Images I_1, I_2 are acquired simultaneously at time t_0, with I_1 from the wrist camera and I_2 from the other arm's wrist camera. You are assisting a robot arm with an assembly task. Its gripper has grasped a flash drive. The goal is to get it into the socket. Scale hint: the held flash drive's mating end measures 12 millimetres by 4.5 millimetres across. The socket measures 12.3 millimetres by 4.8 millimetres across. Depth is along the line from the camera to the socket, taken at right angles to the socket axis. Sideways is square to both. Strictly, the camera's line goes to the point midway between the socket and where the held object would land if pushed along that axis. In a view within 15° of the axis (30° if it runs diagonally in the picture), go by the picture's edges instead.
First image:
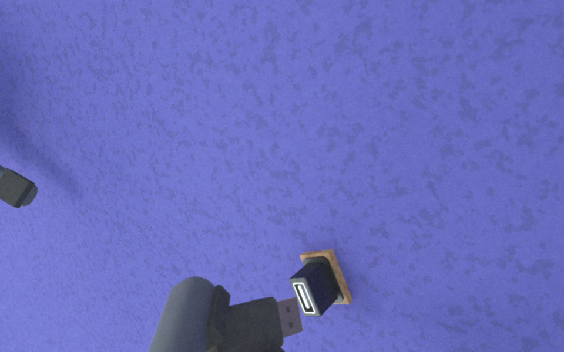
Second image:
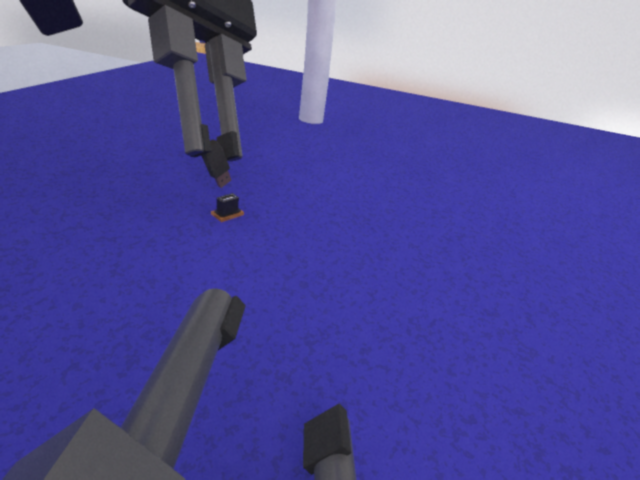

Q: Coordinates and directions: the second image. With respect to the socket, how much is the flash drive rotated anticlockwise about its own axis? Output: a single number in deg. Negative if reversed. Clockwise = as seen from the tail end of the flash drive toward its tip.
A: 5
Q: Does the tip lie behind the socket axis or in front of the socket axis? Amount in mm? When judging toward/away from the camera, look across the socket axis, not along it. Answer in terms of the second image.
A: 3.6 mm behind
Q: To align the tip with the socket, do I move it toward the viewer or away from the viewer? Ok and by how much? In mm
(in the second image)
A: 3.6 mm toward
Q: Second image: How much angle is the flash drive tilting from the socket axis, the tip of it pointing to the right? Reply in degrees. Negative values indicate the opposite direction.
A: 18
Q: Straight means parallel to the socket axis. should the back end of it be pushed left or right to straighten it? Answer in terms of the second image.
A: right
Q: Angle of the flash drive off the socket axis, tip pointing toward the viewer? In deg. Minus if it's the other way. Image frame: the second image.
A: -12
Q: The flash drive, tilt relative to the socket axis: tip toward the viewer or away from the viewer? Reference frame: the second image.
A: away
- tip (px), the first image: [295, 314]
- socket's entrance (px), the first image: [304, 298]
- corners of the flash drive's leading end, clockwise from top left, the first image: [288, 298], [297, 296], [303, 331], [294, 331]
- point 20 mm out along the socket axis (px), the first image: [272, 328]
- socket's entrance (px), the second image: [227, 197]
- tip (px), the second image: [224, 183]
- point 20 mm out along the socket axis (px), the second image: [227, 175]
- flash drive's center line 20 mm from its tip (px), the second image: [217, 164]
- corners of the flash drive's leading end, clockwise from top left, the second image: [217, 186], [228, 178], [231, 180], [221, 188]
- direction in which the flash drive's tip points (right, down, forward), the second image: [0.12, 0.65, 0.75]
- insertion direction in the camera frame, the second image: [-0.14, 0.82, 0.55]
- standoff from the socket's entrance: 11.0 mm
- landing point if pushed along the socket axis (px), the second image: [224, 195]
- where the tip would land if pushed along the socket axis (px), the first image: [312, 298]
